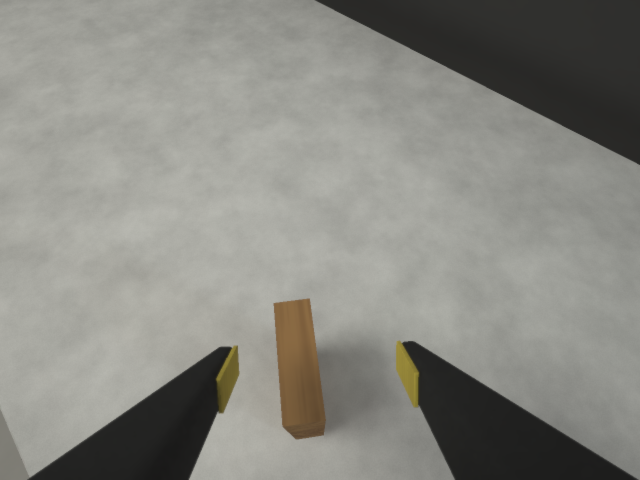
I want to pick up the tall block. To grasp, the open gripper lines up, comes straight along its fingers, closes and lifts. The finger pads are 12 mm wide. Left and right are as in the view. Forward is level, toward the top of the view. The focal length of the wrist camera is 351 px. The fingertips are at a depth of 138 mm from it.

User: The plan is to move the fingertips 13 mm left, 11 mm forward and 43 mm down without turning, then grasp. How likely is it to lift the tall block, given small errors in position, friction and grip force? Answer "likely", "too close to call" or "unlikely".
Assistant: too close to call
